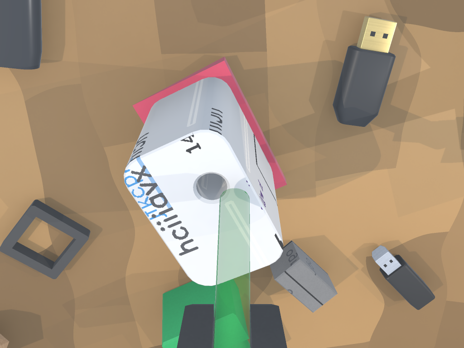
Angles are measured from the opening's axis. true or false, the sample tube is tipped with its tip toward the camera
true
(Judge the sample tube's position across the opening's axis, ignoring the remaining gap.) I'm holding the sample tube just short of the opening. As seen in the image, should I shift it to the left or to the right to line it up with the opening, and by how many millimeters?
To the left, 7 mm
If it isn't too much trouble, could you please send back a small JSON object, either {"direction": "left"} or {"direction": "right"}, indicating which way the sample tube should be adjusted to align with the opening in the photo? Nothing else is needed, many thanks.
{"direction": "left"}
